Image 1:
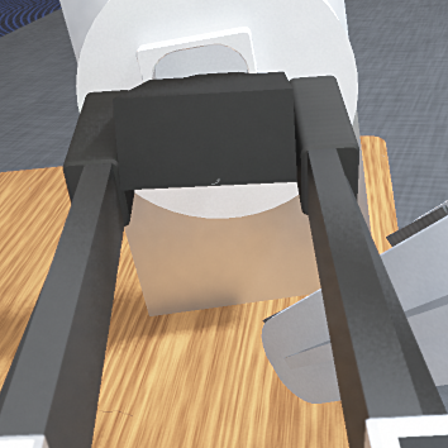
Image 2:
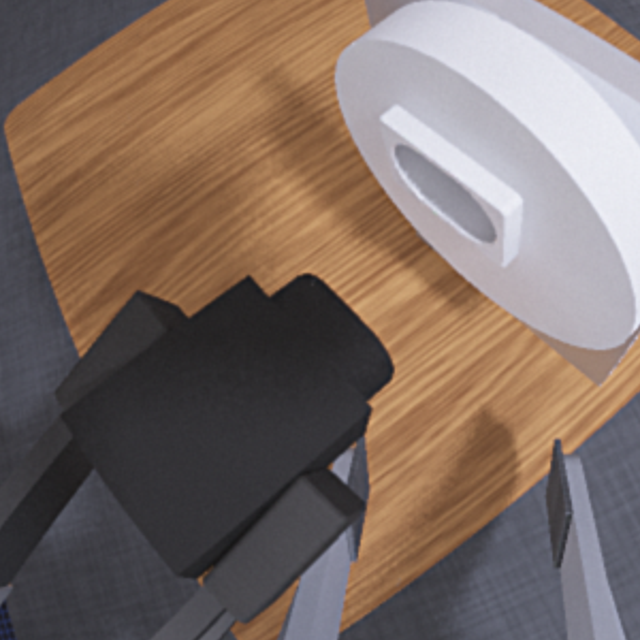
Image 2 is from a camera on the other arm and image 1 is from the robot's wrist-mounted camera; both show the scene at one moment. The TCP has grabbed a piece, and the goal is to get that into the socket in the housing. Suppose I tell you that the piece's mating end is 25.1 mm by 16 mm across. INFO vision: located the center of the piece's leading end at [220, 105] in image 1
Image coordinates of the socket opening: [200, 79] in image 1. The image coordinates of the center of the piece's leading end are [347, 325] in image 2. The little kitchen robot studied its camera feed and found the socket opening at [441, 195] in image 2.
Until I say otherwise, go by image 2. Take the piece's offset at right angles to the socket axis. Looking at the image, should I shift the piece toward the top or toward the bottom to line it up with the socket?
Shift it toward the top of the image.
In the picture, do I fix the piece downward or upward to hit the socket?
Fix it upward in the picture.
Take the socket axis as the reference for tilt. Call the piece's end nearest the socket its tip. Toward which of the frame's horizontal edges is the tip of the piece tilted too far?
Toward the bottom edge
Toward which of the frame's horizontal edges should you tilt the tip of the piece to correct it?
Toward the top edge
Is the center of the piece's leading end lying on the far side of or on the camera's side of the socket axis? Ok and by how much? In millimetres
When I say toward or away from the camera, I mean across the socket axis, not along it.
Camera's side, 5.8 mm
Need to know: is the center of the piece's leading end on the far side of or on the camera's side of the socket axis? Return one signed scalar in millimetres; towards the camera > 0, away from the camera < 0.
+5.8
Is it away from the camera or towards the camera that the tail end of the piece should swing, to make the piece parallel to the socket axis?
Away
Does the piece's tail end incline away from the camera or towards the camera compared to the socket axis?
Towards
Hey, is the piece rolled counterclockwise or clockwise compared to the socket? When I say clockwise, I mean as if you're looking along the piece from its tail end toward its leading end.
Clockwise
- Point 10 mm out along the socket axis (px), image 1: [198, 91]
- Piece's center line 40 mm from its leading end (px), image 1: [208, 132]
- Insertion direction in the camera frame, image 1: [0.03, -0.40, 0.92]
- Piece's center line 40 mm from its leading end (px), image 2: [167, 470]
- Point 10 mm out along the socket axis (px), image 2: [405, 228]
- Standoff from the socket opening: 31.4 mm
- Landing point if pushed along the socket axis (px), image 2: [468, 208]
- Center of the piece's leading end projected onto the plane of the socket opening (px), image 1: [222, 65]
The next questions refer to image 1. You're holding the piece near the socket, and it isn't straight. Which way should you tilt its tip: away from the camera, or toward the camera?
toward
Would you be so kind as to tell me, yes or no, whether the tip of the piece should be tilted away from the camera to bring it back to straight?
No
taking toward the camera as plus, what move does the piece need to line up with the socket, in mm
-5.0 mm
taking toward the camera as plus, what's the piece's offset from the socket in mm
+5.0 mm
